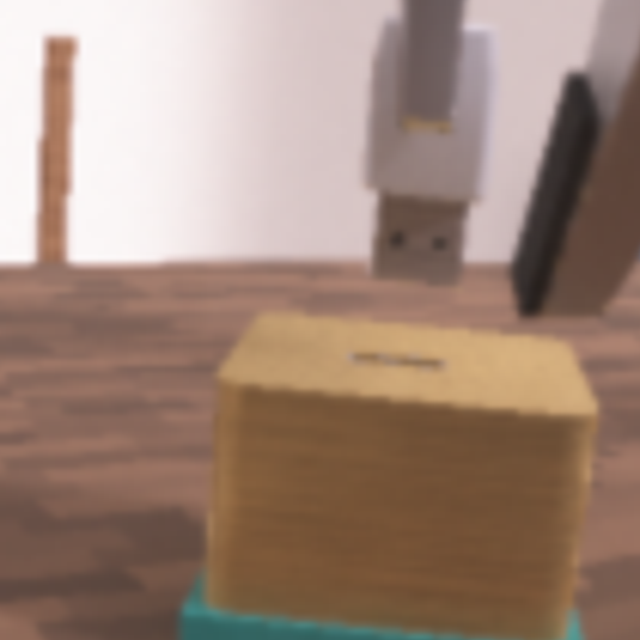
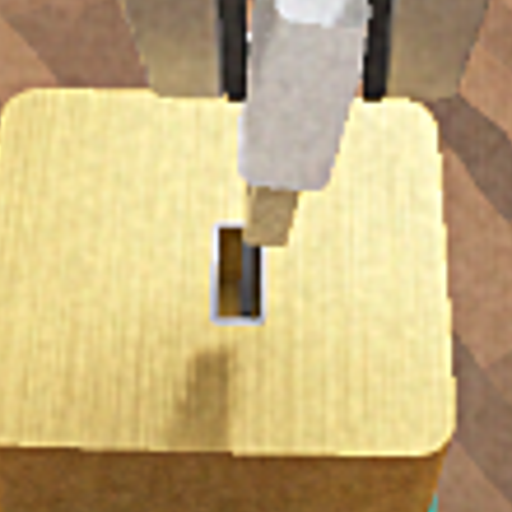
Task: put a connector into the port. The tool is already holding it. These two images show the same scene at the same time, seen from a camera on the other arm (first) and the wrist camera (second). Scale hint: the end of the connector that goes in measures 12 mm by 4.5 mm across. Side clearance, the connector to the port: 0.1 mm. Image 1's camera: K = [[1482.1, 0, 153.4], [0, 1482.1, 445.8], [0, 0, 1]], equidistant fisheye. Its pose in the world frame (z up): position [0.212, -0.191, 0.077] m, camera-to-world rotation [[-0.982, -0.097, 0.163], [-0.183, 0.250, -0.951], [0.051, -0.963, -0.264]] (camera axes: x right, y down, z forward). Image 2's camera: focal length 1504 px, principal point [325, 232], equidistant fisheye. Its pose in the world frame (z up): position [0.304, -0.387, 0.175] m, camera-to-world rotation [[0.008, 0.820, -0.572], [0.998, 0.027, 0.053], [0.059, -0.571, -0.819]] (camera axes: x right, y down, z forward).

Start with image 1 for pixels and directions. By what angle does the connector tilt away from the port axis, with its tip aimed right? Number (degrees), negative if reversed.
-1.4
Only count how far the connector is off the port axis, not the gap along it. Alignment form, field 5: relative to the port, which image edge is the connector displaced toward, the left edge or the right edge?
Right edge
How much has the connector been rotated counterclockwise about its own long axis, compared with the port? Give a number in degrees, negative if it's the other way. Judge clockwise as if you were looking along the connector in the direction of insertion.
0.0
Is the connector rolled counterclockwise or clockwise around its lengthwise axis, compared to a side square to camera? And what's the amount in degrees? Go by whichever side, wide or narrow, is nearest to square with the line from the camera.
Can't tell exactly from this view: probably between 11.0 deg clockwise and 21.0 deg counterclockwise. I'd look again from closer, or from another side.
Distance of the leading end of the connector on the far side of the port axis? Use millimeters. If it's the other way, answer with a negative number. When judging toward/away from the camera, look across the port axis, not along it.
-2.6
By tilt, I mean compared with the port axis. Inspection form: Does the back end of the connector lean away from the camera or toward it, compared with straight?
The back end leans 6.8° toward the camera.
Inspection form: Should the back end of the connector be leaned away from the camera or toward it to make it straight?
The back end should be leaned 6.8° away from the camera.
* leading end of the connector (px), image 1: [414, 279]
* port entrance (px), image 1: [397, 360]
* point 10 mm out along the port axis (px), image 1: [404, 287]
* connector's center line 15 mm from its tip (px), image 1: [426, 168]
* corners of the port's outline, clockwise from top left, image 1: [353, 353], [442, 361], [442, 368], [351, 360]
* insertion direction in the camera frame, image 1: [-0.05, 0.96, 0.26]
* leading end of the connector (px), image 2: [265, 200]
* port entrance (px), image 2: [239, 272]
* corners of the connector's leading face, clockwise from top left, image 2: [245, 153], [287, 157], [286, 249], [242, 245]
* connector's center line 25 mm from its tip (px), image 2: [305, 35]
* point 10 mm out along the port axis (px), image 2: [240, 219]
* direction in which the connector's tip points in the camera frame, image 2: [-0.18, 0.58, 0.79]
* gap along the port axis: 11.6 mm
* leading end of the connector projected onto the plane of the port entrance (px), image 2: [262, 262]
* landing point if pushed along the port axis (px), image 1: [407, 365]
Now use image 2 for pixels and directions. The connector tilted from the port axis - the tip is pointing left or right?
left
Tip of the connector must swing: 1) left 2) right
2
